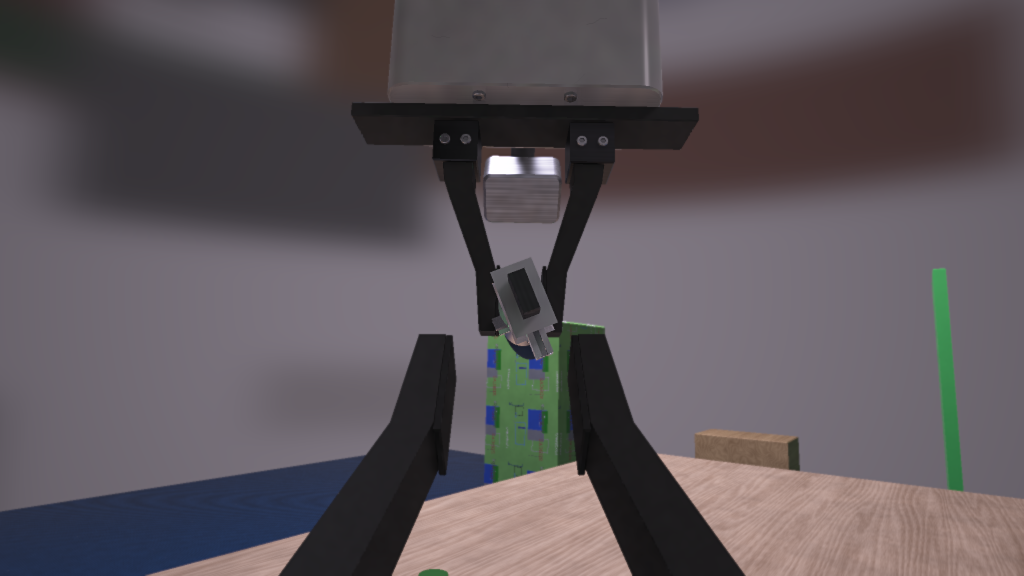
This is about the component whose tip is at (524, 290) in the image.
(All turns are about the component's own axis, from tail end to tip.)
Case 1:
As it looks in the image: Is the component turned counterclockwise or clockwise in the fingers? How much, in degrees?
22° counterclockwise
